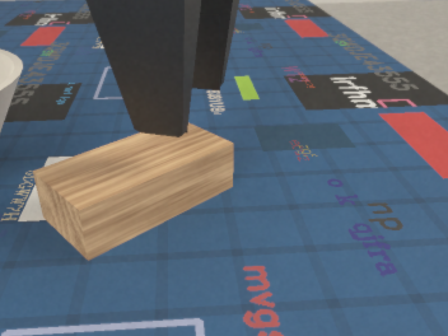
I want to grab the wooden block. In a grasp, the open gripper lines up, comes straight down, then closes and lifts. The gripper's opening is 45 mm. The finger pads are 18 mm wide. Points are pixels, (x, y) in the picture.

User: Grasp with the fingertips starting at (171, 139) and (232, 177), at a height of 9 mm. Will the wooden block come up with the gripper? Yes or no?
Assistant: Yes
